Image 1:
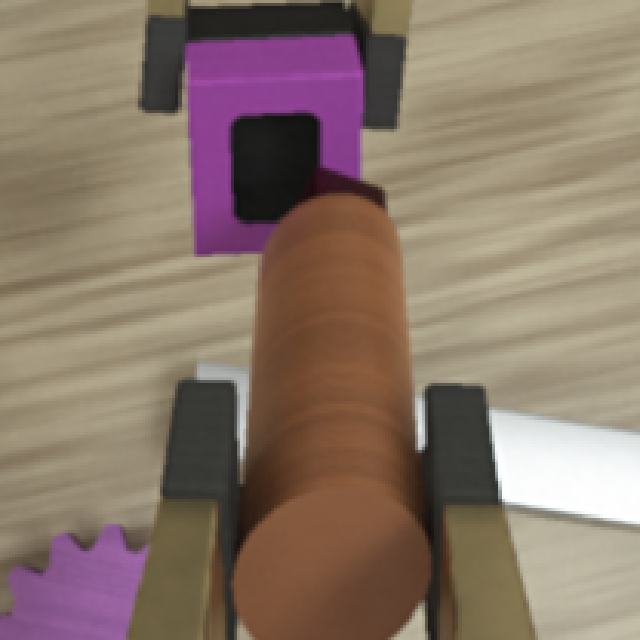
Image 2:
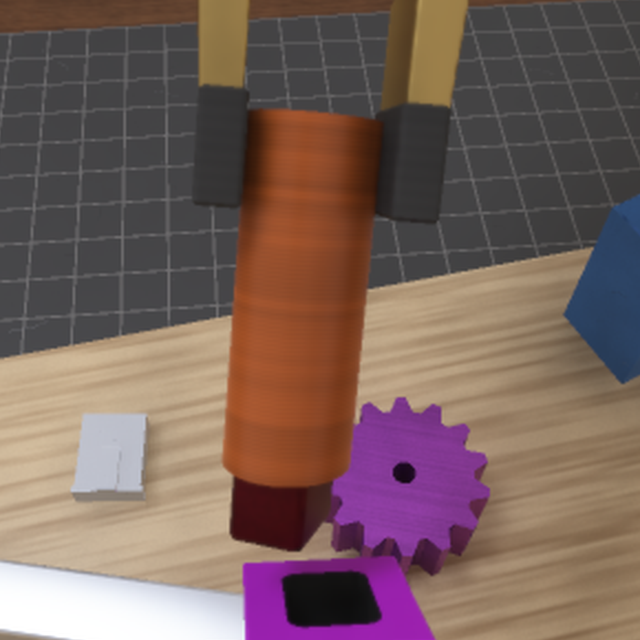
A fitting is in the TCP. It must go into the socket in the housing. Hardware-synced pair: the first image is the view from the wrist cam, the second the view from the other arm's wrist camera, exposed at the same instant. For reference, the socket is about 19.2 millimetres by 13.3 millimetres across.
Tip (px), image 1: (329, 222)
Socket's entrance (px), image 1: (276, 169)
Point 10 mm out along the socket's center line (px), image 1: (281, 212)
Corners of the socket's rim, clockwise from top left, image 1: (228, 115), (321, 111), (321, 220), (232, 225)
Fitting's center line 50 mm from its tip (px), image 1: (330, 506)
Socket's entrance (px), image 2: (329, 597)
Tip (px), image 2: (281, 526)
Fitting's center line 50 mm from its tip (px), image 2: (310, 182)
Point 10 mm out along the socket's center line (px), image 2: (327, 531)
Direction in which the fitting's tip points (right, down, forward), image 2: [-0.08, 0.98, 0.18]
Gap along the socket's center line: 10.4 mm
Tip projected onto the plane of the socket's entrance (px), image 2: (283, 594)
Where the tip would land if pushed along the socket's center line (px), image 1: (322, 178)
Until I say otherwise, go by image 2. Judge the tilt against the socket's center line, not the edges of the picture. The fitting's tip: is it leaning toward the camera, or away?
away
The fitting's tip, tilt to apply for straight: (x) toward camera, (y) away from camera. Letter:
x
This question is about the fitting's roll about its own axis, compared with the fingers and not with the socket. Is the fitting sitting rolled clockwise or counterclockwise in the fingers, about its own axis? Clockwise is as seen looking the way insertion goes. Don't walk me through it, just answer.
Clockwise
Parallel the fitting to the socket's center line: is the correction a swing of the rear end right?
No
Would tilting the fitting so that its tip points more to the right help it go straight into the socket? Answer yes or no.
yes
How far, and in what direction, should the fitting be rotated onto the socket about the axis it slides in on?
21 degrees counterclockwise
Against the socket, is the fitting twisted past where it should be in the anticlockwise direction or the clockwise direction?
clockwise
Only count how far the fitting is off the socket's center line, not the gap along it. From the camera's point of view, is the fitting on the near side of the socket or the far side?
The far side.
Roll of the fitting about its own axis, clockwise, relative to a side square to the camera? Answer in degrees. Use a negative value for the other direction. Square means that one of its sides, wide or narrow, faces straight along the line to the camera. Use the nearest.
16
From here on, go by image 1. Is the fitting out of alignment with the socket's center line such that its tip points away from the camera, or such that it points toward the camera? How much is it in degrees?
Away, 4°
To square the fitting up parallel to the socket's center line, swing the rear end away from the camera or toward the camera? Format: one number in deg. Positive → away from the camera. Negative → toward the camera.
4
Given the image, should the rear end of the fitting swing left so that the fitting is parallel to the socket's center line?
No
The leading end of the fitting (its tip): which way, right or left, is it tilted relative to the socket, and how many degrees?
Right, 5°
